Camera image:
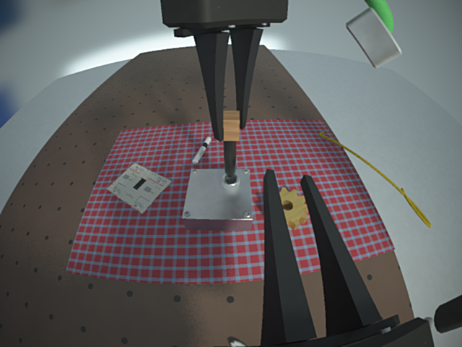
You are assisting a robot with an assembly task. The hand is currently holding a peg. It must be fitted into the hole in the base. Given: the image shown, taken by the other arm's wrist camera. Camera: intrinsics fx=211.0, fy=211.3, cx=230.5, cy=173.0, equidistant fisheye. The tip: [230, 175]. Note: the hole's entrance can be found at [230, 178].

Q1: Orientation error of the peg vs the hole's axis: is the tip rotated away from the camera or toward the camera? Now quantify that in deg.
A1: 0°
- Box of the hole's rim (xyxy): [223, 173, 237, 183]
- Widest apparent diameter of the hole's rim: 13 px
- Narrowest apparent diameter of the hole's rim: 10 px
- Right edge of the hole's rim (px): [237, 177]
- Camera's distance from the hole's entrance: 25.4 cm
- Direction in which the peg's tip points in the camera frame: [0.01, 0.70, 0.72]
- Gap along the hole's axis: 3.9 mm
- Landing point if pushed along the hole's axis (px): [230, 177]
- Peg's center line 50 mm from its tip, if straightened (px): [229, 141]
